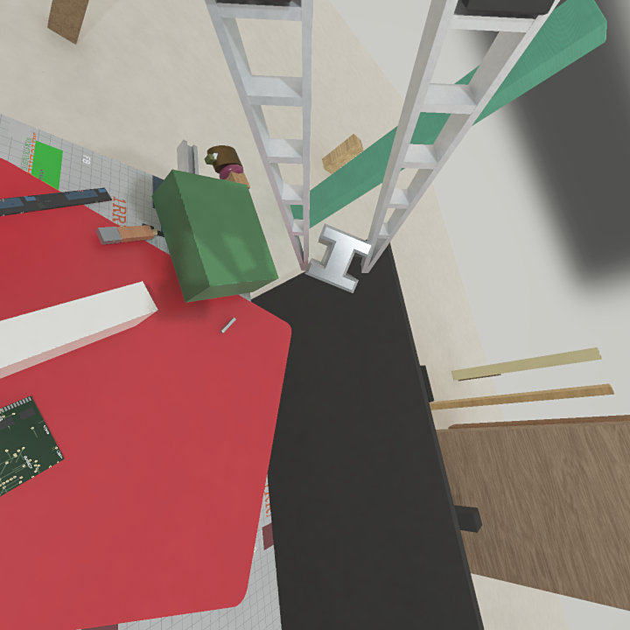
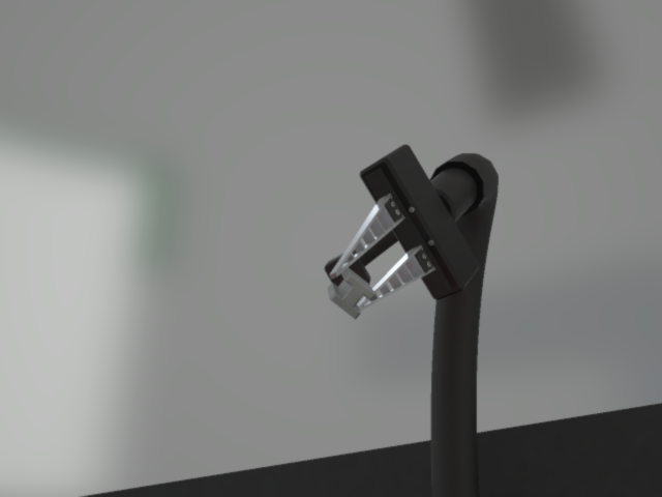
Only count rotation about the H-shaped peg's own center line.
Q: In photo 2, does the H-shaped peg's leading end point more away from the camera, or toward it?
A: toward
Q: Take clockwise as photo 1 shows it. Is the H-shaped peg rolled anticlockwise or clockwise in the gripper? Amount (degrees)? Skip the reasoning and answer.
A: 20 deg clockwise
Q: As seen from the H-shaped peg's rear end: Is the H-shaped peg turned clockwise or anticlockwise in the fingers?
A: clockwise
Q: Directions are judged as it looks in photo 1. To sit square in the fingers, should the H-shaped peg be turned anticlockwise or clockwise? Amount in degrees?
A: 20 deg anticlockwise
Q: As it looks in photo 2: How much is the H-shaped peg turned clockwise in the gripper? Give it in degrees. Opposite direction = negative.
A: -20
